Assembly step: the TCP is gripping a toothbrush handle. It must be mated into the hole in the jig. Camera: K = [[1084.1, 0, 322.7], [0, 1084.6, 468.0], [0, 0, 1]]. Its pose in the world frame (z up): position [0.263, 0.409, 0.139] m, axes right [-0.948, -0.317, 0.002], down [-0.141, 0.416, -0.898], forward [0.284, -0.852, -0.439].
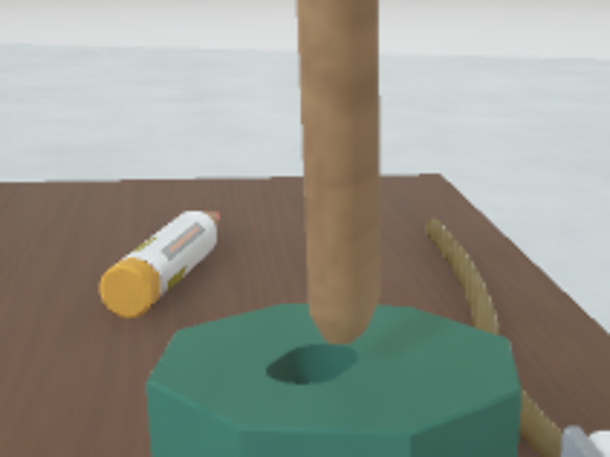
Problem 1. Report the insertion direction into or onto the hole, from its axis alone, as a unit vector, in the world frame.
[0.00, 0.00, -1.00]

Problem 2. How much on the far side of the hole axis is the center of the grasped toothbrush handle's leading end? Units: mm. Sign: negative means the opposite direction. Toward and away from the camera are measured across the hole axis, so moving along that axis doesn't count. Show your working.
Leading end at (345, 333), hole at (313, 363)
Gap along the axis ≈ 5.8 mm
Pushed straight in, it lands at (345, 377)
Its miss has a component of 14.6 px toward the camera
Scale that way ≈ 2.83 px/mm
Offset = 14.6 / 2.83 = 5.2 mm
Answer: -5.2

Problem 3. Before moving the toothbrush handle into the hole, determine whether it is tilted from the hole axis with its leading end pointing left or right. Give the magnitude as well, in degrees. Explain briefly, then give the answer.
Leading end at (345, 333)
30 mm back along its center line: (340, 75)
If it were straight, that would be at (349, 73)
The difference has a component of 9.1 px left
At about 9.18 px/mm, that's 9.1 / 9.18 = 1.0 mm
Its top leans asin(1.0 / 30) = 2° that way, so its leading end points right
Answer: right, 2°

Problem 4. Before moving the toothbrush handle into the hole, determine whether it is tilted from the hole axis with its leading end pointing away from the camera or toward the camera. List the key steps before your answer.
If it were straight, the toothbrush handle would be seen about 71° from end-on
It's seen about 67° from end-on
Its top leans 71 - 67 = 4° toward the camera, so its leading end points away from the camera
Answer: away

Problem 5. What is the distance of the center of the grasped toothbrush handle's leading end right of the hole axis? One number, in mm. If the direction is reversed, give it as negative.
4.1

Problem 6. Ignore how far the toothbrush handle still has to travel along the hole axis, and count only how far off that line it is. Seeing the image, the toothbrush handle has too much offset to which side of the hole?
The right

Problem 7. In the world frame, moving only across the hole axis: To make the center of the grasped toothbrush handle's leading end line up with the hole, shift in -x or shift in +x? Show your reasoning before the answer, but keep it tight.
Move right ≈ -4.1 mm, along [-0.95, -0.31, 0.00]
Move away from the camera ≈ 5.2 mm, along [0.31, -0.95, 0.00]
x: -4.1 × -0.95 + 5.2 × 0.31 = 5.5 mm
Answer: +x

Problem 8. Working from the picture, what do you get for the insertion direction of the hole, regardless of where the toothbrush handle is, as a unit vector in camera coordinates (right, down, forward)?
[0.00, 0.90, 0.44]

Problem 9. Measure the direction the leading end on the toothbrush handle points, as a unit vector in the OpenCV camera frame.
[0.03, 0.87, 0.50]
